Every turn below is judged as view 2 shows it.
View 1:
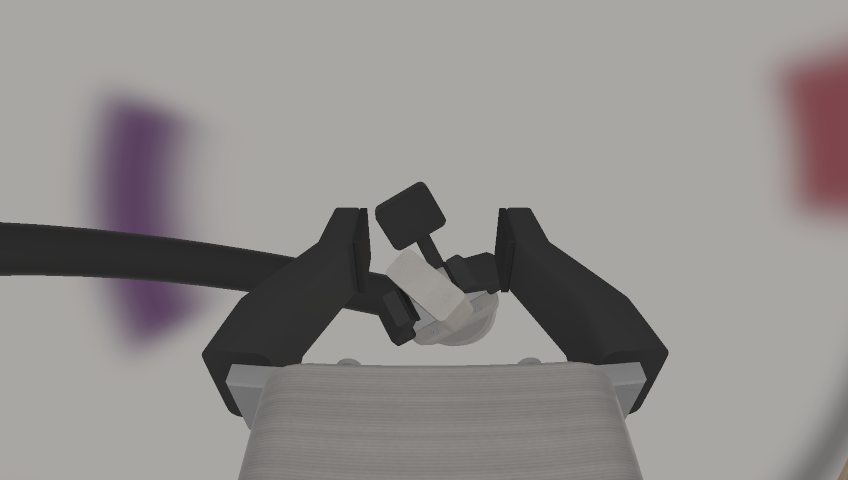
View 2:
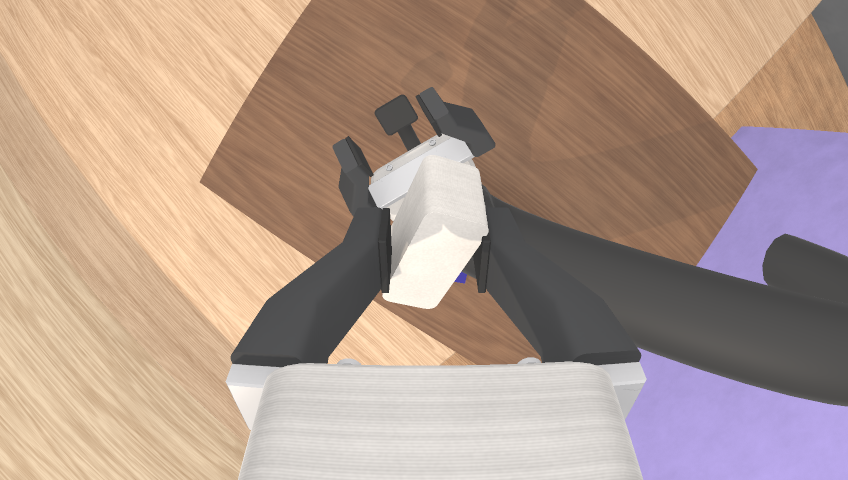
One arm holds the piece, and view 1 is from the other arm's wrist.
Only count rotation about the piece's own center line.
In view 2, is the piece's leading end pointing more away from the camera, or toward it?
away

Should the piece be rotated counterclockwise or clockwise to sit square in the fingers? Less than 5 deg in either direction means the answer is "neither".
counterclockwise
